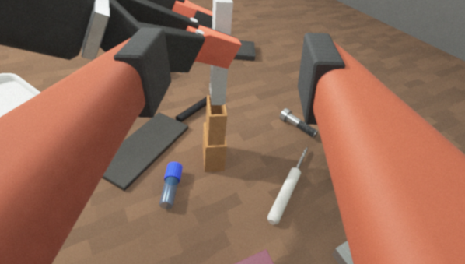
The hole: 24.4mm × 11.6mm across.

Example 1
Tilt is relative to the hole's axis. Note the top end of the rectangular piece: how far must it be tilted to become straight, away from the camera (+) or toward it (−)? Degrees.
-3°
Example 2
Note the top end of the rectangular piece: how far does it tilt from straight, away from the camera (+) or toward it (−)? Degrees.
3°
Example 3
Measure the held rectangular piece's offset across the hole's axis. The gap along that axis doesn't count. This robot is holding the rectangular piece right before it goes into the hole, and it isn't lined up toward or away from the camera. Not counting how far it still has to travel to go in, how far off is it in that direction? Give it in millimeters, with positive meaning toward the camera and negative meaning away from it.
+2.3 mm
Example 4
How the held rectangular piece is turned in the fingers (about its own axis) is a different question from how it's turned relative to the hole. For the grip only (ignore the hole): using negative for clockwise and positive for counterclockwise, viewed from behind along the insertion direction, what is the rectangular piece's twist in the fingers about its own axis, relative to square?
-13°
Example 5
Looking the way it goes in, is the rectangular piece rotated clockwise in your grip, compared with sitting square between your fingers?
Yes
